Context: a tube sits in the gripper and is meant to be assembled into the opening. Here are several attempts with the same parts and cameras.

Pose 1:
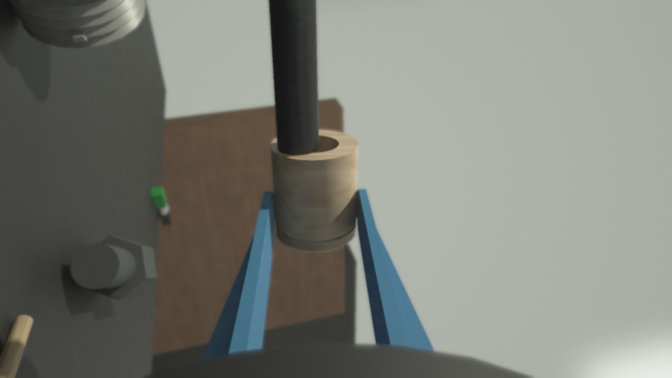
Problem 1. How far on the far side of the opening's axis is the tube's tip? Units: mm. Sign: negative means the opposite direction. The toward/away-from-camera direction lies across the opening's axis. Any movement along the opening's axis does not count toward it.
-2.9
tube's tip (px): (298, 147)
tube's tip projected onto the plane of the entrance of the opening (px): (298, 147)

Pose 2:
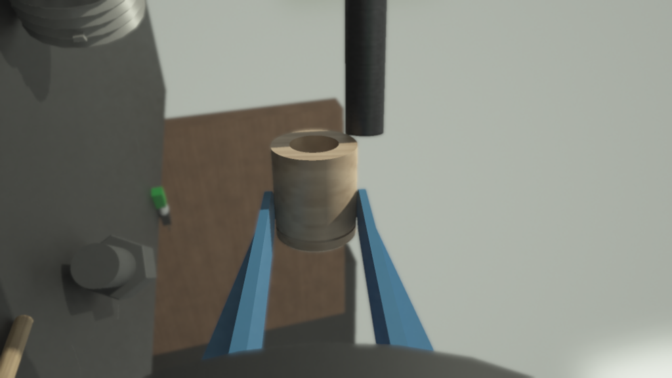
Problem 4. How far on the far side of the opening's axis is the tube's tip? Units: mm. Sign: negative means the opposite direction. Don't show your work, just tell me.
7.1
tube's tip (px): (364, 132)
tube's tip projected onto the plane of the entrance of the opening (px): (364, 134)

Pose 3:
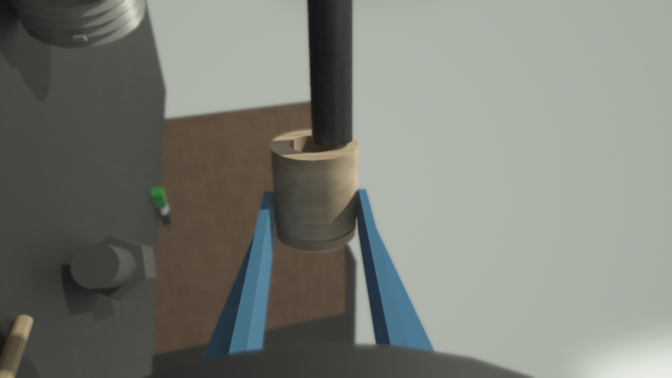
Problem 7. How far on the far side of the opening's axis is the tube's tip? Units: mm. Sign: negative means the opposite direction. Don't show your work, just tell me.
0.1
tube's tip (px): (332, 139)
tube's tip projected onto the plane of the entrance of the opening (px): (332, 143)

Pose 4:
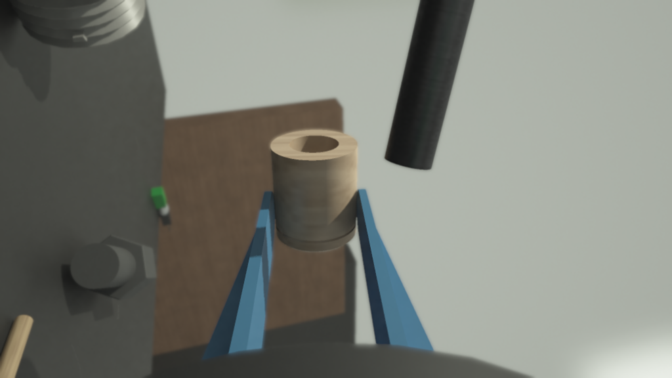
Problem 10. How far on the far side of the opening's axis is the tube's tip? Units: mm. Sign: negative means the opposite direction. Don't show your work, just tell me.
-20.0
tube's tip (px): (407, 162)
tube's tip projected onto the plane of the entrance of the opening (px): (406, 175)

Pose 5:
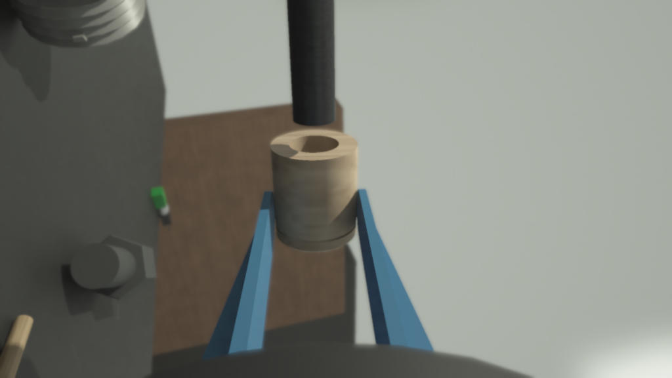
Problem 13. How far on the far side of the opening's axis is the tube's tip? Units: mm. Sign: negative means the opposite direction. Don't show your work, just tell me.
-3.1
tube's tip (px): (314, 119)
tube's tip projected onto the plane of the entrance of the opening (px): (314, 147)
